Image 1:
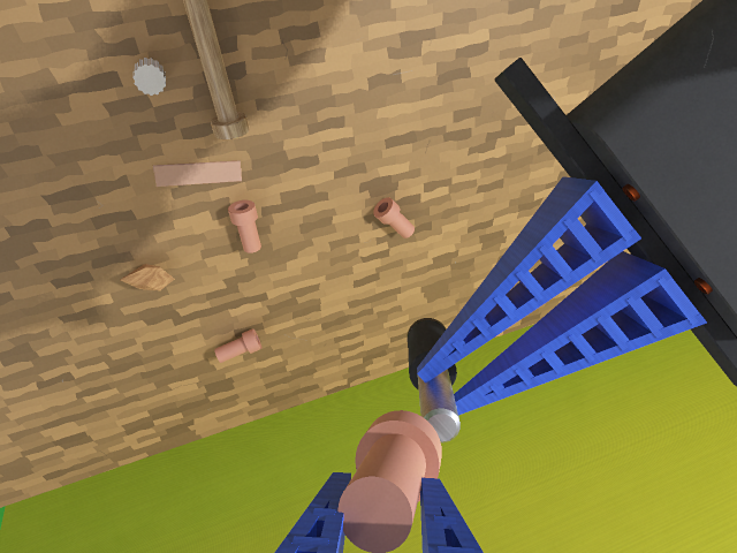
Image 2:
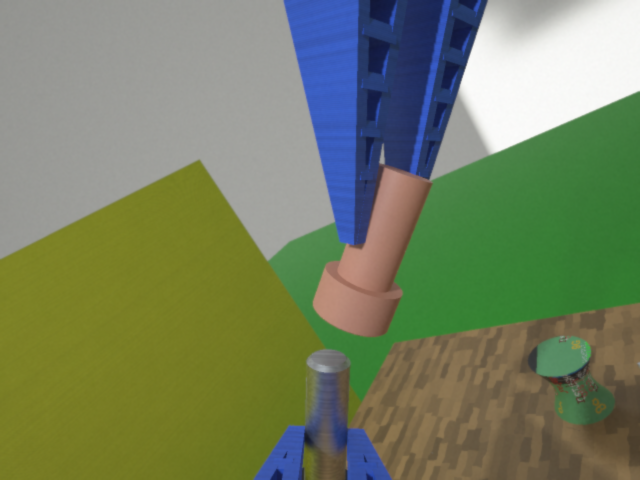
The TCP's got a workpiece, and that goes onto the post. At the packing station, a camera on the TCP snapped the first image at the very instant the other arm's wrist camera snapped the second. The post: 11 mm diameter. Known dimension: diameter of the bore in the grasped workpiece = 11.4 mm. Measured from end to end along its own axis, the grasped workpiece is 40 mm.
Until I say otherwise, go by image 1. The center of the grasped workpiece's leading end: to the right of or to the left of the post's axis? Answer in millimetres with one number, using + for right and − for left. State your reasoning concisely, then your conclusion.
Leading end at (402, 449), post at (441, 427)
Gap along the axis ≈ 7.5 mm
Pushed straight on, it lands at (402, 434)
Its miss has a component of 39.3 px left
Scale that way ≈ 3.5 px/mm
Offset = 39.3 / 3.5 = 11.2 mm
Answer: -11.2
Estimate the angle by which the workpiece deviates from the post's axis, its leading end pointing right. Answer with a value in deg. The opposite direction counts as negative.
+7
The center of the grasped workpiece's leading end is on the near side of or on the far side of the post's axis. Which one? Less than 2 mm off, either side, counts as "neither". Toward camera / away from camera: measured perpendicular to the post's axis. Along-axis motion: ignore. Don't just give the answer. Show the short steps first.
Image 1: leading end at (402, 449), post at (441, 427)
Image 2: leading end at (350, 315), post at (328, 357)
Let g be the gap along the axis, d the offset away from image 1's camera, and s the offset to the right in image 1
s ≈ -11.2 mm
In image 1 it looks 4.4 mm out along the axis: 0.51 g + 0.86 d + 0.06 s = 4.4
In image 2 it looks 11.2 mm out along the axis: 0.89 g + 0.27 d - 0.37 s = 11.2
Solving: g = 7.5 mm, d = 1.5 mm
Answer: neither
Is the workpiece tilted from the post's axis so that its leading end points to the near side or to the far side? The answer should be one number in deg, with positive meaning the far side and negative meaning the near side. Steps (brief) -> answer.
Leading end at (402, 449)
30 mm back along its center line: (383, 493)
If it were straight, that would be at (403, 529)
The difference has a component of 32.2 px to the near side
At about 4.02 px/mm, that's 32.2 / 4.02 = 8.0 mm
Its back end leans asin(8.0 / 30) = 15° that way, so its leading end points to the far side
Answer: +15
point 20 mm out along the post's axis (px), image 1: (447, 470)
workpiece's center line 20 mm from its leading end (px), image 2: (375, 247)
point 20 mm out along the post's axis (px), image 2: (331, 281)
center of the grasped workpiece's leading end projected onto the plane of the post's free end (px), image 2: (349, 341)
